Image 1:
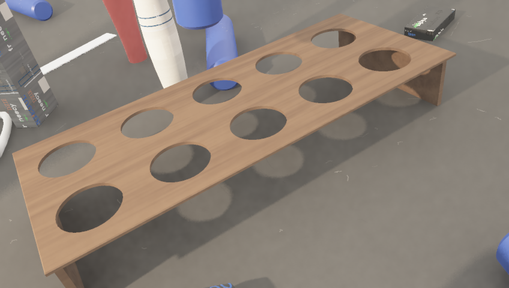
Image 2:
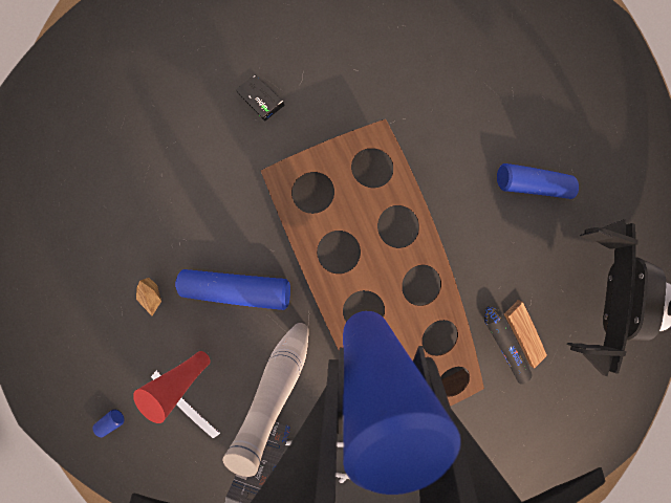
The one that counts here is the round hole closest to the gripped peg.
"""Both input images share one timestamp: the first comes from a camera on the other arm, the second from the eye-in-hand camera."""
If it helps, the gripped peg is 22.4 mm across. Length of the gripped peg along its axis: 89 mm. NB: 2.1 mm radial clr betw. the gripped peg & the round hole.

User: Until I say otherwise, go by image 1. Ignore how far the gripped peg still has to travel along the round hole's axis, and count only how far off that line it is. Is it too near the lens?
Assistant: No

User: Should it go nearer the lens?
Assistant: Yes

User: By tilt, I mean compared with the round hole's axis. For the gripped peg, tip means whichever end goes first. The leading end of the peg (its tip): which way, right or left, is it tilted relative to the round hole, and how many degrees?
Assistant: Left, 4°

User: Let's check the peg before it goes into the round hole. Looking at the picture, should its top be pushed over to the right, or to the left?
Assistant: Left

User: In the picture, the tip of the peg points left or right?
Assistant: left
